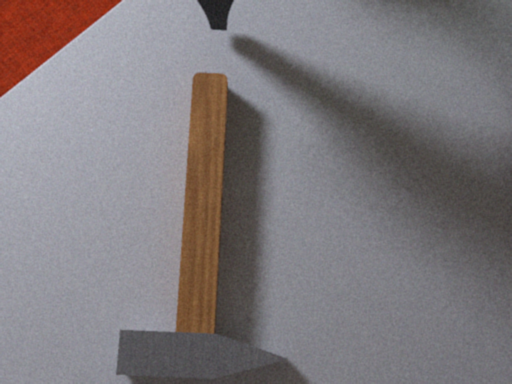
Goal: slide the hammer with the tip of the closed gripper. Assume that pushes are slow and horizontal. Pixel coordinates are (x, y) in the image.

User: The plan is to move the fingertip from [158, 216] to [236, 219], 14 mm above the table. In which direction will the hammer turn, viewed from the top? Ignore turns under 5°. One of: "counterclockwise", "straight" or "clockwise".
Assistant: clockwise
